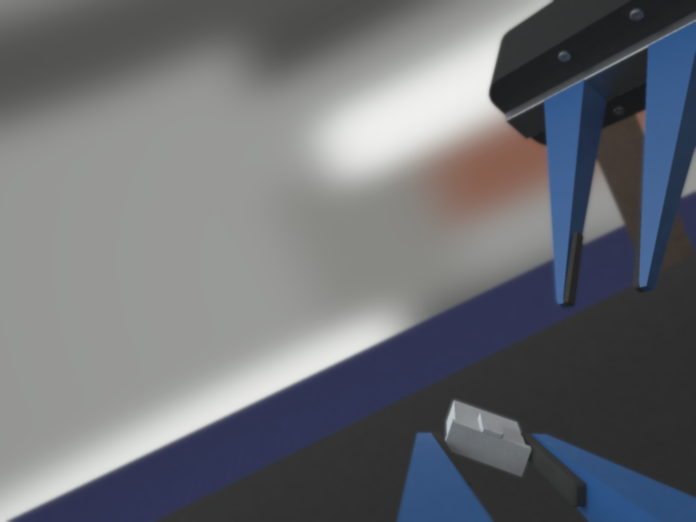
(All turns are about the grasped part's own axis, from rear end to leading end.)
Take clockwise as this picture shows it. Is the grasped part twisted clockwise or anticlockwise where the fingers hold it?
Clockwise

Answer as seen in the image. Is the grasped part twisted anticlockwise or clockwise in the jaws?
Clockwise

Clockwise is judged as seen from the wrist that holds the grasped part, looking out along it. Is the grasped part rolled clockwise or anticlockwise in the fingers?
Clockwise

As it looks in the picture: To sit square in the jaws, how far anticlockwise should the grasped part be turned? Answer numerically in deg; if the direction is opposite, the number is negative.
17
